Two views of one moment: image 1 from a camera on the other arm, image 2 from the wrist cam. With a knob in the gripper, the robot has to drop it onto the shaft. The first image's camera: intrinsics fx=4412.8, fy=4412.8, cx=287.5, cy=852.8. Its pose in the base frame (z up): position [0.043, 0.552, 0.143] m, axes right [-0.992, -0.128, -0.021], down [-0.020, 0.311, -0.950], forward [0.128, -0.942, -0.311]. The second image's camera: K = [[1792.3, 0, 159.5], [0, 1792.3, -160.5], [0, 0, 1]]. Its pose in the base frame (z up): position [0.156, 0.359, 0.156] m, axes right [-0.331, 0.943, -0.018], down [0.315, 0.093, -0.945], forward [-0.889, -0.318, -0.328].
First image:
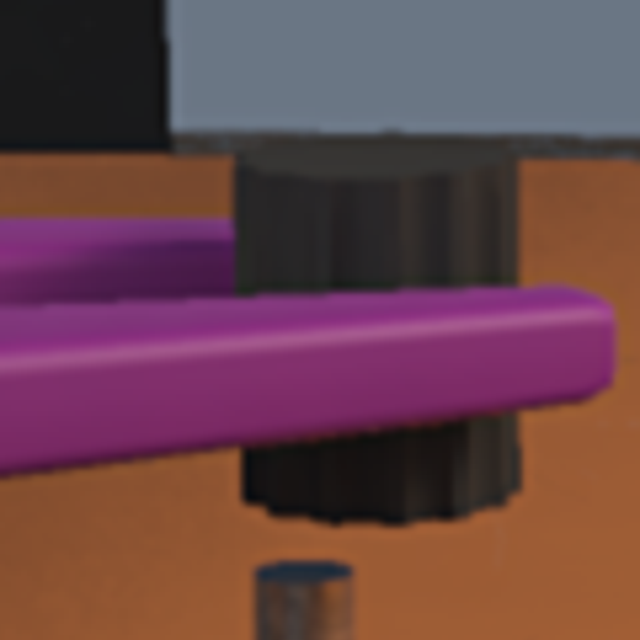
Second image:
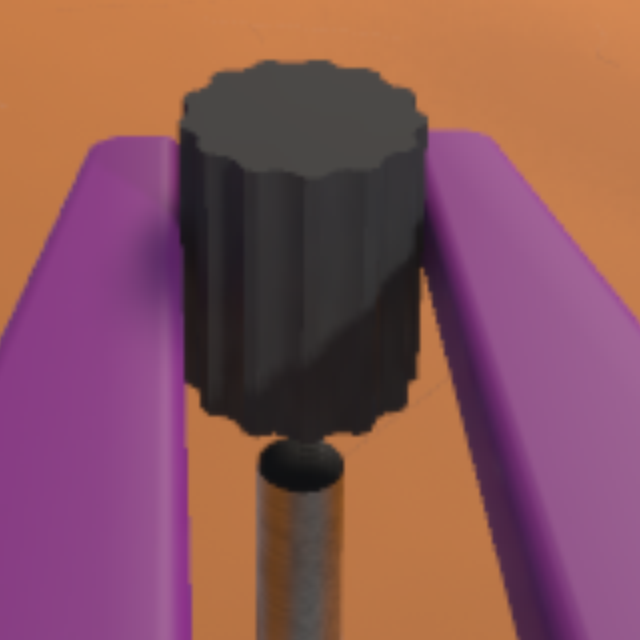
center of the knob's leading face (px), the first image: (380, 493)
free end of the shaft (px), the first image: (302, 571)
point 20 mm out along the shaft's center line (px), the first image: (294, 177)
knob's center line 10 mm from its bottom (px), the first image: (377, 297)
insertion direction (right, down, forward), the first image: [0.02, 0.95, 0.31]
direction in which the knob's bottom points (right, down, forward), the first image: [0.02, 0.95, 0.31]
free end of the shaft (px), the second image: (300, 463)
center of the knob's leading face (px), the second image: (298, 367)
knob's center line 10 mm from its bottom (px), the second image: (300, 222)
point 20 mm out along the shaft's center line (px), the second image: (303, 163)
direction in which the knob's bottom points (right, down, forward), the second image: [0.01, 0.94, 0.33]
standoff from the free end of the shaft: 3.8 mm
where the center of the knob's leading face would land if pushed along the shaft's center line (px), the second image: (298, 420)
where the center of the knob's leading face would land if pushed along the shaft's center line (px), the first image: (381, 566)
